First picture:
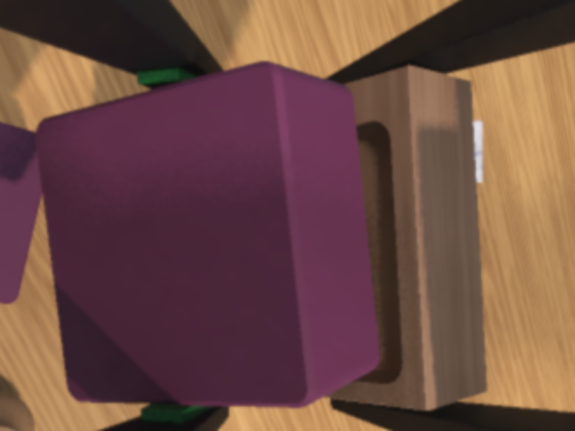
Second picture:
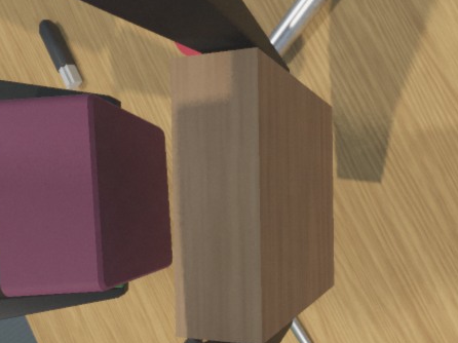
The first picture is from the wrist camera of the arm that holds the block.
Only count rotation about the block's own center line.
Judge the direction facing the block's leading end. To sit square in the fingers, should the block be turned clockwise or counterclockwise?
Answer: counterclockwise
